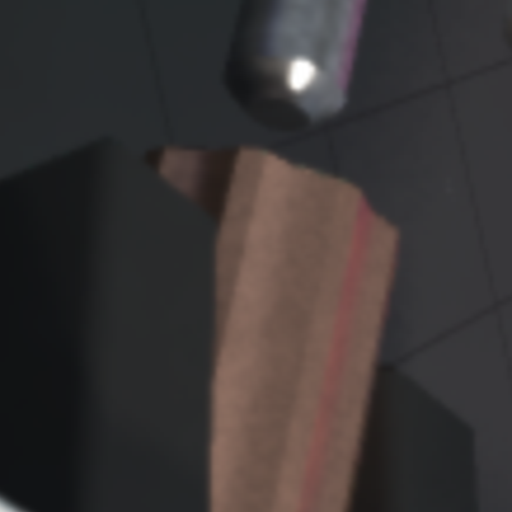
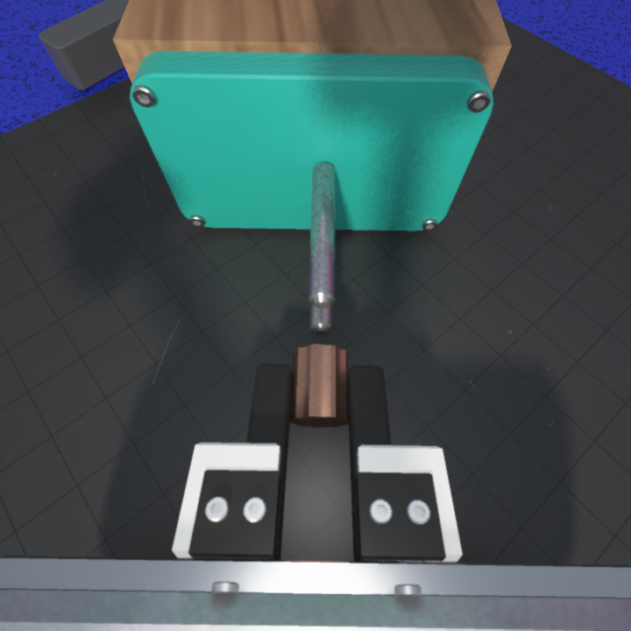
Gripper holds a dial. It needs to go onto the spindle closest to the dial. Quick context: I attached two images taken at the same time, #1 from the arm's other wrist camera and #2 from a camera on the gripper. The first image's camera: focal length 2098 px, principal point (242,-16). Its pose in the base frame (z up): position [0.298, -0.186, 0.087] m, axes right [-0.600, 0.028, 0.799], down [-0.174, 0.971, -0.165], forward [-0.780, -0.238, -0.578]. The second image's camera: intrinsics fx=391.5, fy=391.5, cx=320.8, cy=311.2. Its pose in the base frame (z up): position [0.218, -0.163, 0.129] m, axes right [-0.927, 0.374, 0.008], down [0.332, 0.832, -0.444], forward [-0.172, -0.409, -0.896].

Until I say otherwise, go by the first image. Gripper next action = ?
It's lined up and straight, so push it straight on.
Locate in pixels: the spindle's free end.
(277,114)
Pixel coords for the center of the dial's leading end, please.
(254,214)
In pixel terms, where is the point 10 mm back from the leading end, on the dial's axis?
(217,375)
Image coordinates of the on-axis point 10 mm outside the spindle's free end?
(242,266)
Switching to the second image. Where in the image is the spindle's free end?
(321,333)
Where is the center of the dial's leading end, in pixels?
(320,353)
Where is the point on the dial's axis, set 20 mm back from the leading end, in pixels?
(319,420)
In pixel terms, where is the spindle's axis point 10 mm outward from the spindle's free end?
(320,363)
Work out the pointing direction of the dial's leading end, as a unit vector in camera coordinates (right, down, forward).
[0.01, -0.90, 0.44]
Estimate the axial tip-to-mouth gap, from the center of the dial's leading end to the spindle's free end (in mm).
7 mm
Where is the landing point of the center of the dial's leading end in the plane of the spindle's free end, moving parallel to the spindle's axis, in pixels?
(321,333)
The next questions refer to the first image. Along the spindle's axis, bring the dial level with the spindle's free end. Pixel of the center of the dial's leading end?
(277,114)
